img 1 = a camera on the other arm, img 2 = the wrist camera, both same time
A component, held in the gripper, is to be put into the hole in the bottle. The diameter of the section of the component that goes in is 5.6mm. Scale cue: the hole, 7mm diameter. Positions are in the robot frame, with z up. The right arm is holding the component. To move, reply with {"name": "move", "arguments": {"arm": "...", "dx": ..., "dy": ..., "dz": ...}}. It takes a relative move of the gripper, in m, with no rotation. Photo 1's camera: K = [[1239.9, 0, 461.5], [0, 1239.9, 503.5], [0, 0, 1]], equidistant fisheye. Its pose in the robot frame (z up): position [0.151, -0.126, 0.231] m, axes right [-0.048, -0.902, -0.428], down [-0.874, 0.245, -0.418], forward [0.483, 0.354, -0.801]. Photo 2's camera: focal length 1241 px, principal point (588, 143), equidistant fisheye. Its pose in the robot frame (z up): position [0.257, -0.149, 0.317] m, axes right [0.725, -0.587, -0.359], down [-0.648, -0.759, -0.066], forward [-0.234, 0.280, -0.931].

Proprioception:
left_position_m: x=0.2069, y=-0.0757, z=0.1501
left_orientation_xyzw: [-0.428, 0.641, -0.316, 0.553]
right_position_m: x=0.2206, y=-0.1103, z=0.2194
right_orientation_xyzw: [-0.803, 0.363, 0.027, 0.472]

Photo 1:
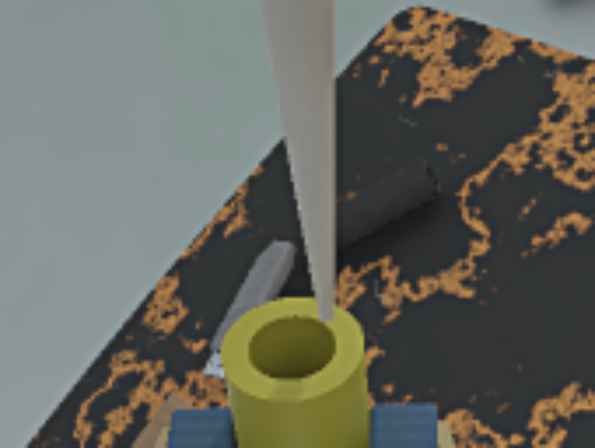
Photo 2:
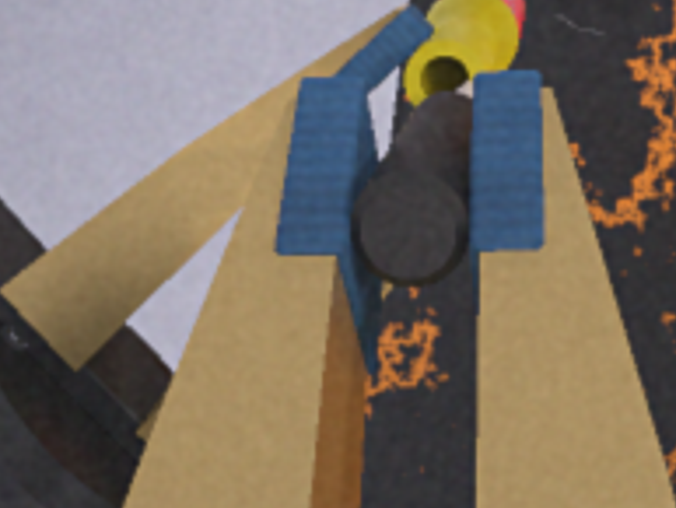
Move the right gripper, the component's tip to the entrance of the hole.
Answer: {"name": "move", "arguments": {"arm": "right", "dx": -0.0023, "dy": 0.0028, "dz": 0.0006}}
